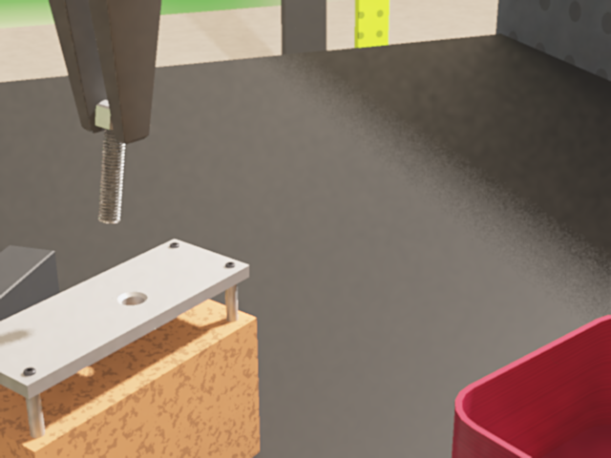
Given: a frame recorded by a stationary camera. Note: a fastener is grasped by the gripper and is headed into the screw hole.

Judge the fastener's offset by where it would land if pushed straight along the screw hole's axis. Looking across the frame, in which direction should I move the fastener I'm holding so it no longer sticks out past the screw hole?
To the right.
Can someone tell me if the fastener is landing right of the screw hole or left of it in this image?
It's landing left of it.
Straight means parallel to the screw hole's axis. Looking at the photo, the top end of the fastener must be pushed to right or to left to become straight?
left
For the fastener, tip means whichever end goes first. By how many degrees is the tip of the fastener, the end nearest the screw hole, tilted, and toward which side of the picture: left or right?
8° to the left
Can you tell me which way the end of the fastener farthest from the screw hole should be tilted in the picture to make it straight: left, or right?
Left
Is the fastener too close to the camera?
Yes.
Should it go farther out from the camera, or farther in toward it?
Farther out from the camera, 5 mm.
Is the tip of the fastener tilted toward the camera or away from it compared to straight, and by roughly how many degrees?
Toward the camera, 5°
